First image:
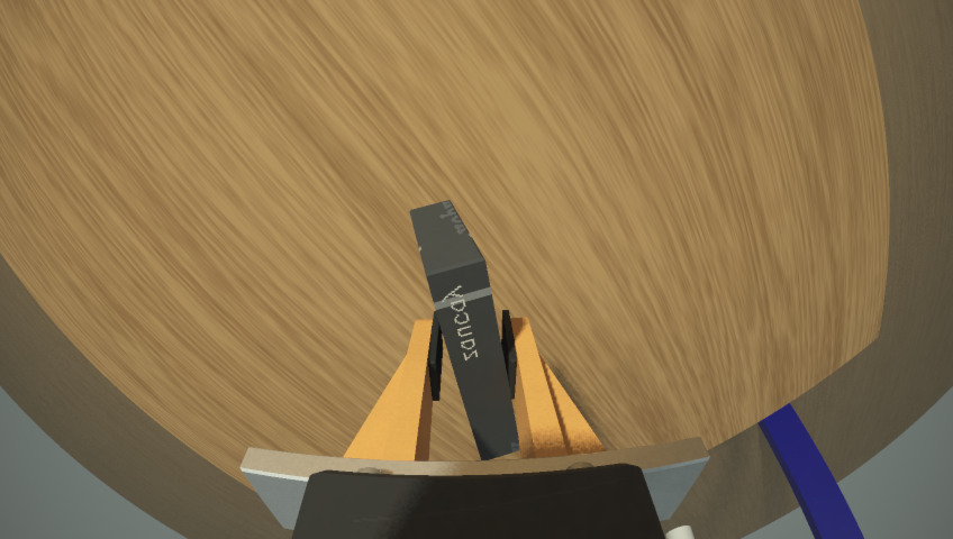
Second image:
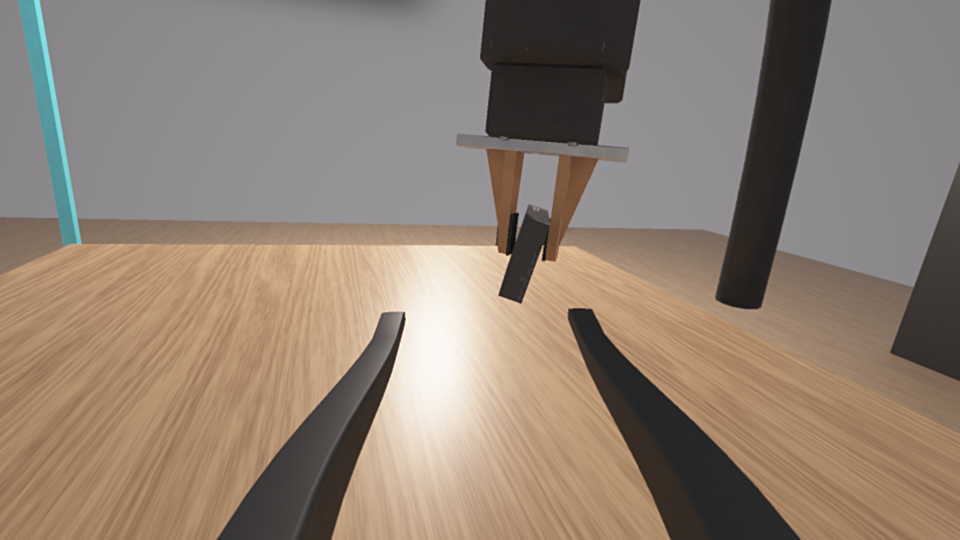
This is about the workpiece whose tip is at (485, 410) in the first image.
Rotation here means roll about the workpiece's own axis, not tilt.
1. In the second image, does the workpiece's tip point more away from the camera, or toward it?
Toward
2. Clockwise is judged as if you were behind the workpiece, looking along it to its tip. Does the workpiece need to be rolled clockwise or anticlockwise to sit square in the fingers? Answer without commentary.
Clockwise
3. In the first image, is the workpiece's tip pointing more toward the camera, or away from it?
Away
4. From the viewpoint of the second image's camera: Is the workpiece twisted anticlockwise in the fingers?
No
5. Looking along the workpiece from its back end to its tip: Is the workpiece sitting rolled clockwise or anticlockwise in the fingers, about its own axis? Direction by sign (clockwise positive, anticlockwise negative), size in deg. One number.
-12
